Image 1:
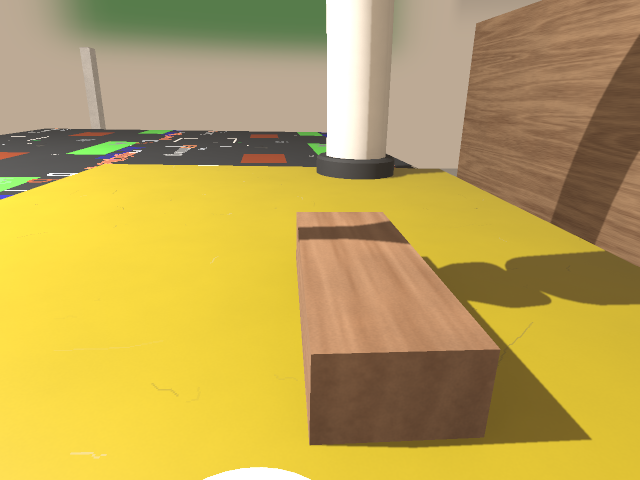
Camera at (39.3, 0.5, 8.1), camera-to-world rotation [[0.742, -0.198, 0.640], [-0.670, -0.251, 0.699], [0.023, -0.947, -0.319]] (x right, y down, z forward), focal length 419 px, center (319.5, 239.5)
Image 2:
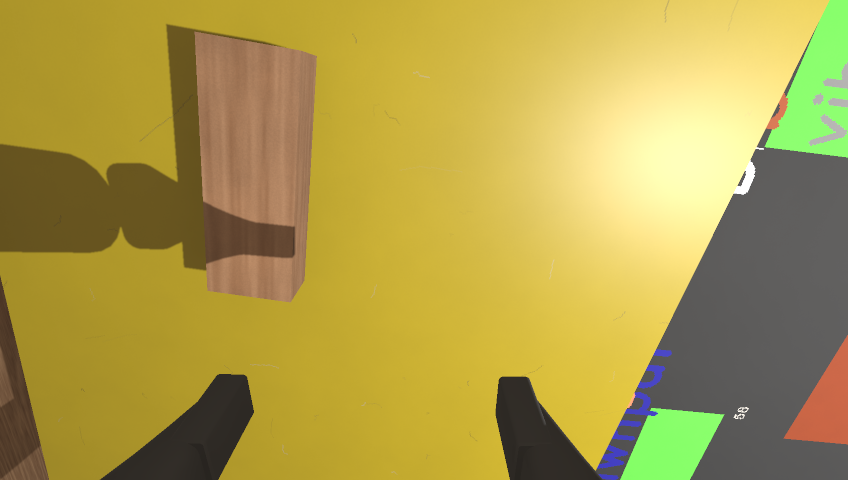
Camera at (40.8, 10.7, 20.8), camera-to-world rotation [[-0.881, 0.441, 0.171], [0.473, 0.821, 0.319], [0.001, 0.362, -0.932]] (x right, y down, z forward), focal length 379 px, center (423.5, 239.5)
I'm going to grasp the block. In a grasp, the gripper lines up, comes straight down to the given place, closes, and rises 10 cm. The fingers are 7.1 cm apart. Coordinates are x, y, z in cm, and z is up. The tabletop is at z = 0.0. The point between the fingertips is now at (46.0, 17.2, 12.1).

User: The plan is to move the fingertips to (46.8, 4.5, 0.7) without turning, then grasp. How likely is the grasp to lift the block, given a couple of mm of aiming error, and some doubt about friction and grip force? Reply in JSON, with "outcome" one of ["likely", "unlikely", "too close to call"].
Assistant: {"outcome": "unlikely"}

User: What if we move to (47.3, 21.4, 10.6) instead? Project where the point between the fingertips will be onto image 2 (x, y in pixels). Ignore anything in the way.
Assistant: (406, 454)

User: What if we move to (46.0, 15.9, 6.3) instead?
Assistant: (375, 271)
